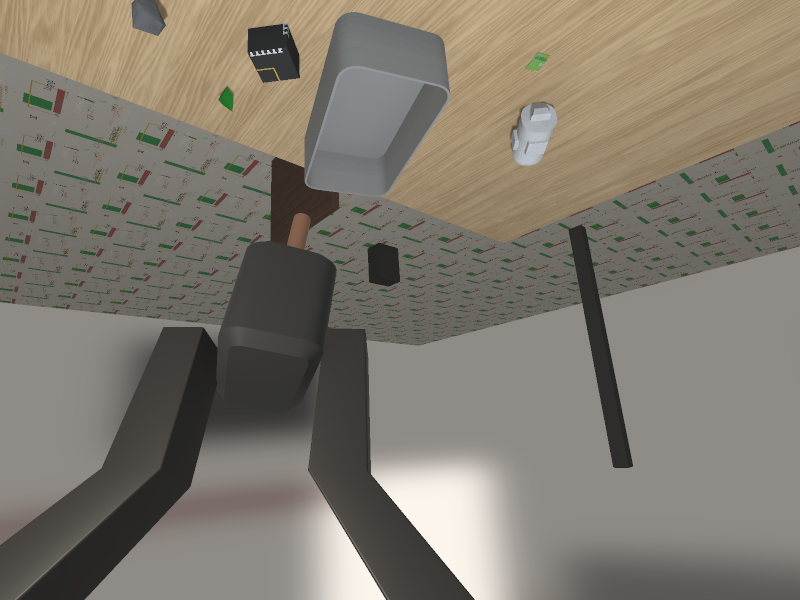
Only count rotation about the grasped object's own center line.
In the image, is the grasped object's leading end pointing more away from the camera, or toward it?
Away
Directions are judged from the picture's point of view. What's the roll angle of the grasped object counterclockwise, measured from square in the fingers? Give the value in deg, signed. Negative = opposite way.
-19
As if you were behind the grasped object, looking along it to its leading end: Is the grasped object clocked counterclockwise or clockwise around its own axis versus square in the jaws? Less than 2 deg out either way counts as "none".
Clockwise
